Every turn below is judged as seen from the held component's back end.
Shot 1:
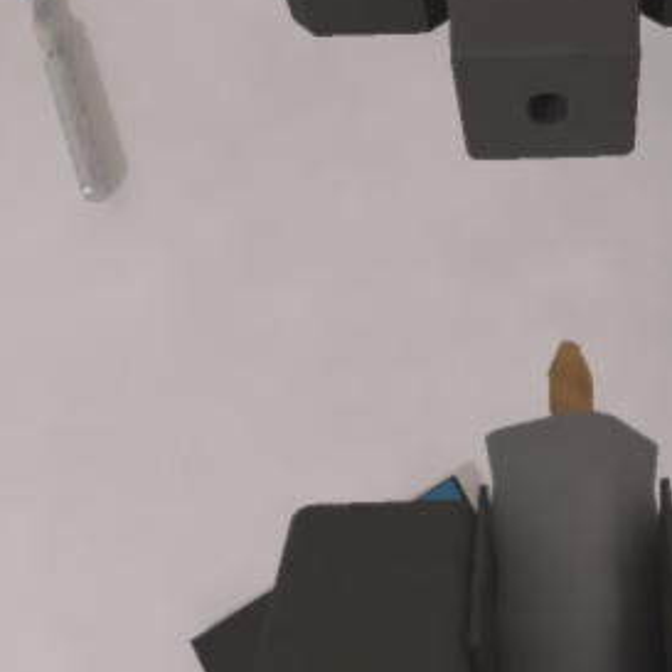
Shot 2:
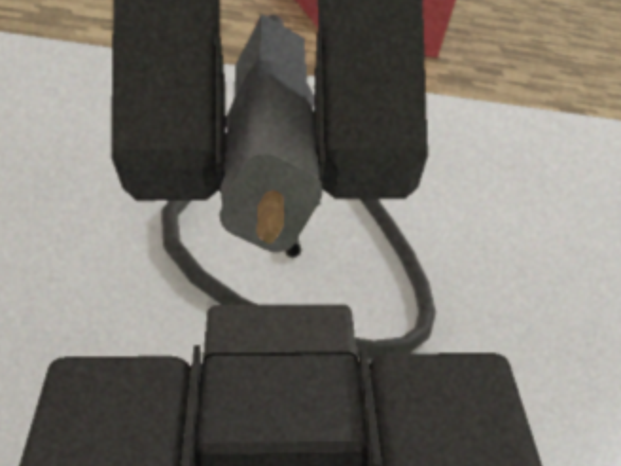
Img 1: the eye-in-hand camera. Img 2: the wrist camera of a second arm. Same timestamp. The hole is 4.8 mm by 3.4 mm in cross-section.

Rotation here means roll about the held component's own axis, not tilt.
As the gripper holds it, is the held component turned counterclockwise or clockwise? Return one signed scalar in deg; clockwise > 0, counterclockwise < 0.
-29
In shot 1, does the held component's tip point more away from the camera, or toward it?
Away
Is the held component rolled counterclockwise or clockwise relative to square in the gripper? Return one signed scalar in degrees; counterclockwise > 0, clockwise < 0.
29
